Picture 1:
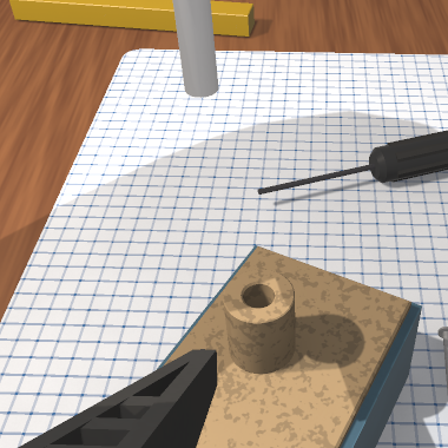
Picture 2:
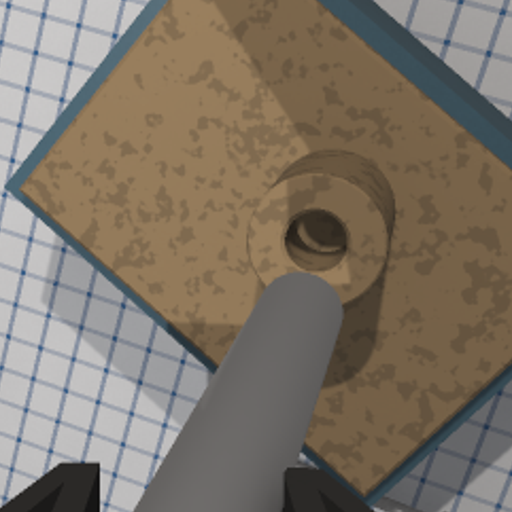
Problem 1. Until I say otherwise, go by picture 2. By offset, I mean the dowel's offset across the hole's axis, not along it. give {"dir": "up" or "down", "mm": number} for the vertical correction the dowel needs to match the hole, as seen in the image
{"dir": "down", "mm": 10}

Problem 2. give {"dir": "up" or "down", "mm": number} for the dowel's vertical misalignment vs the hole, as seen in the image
{"dir": "up", "mm": 10}

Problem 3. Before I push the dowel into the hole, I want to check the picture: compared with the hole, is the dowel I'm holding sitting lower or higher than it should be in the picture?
higher

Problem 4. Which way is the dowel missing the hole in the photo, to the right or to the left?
It's missing it to the right.
